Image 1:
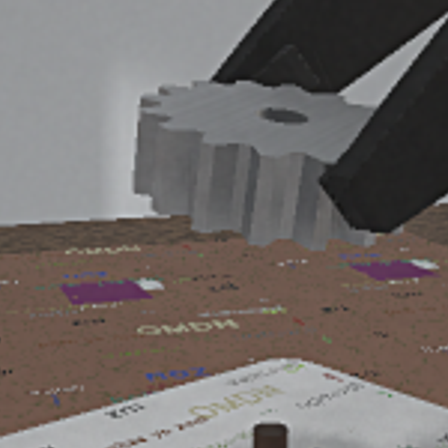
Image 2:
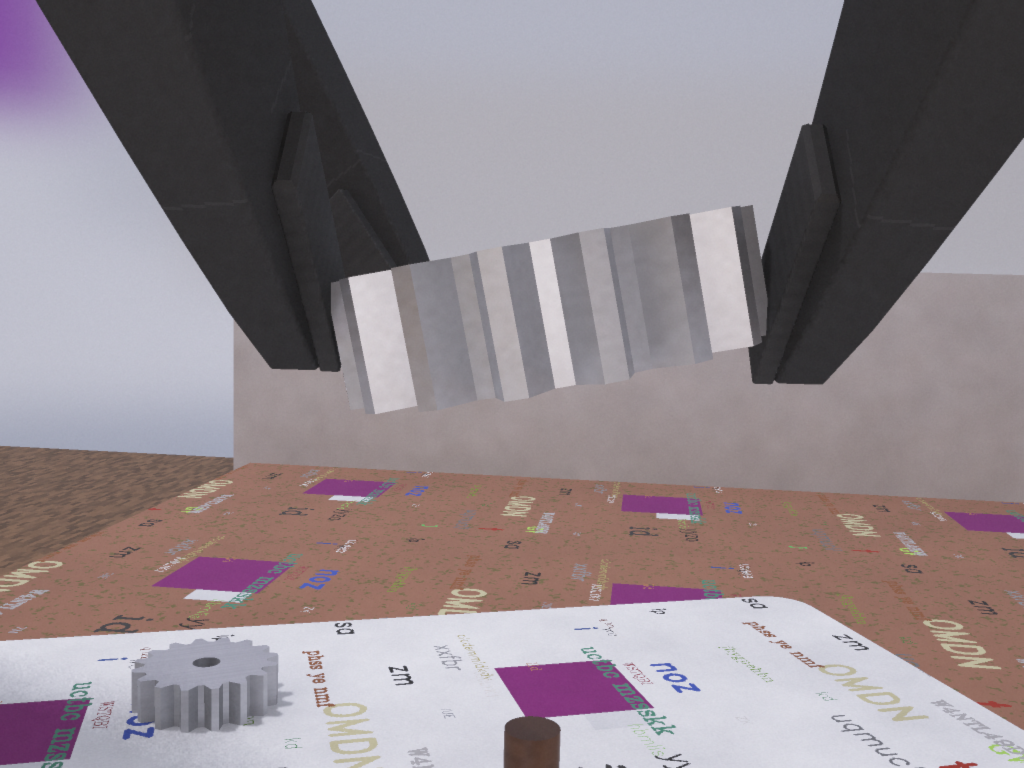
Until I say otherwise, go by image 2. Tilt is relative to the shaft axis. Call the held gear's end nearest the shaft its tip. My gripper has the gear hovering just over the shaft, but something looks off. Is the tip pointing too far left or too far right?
Too far right.
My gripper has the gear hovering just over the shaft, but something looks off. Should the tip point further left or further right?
Further left.
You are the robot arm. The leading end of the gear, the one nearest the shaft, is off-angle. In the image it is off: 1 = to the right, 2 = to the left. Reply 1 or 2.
1
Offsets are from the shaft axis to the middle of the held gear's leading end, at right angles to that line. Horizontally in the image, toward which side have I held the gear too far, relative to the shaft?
The right.
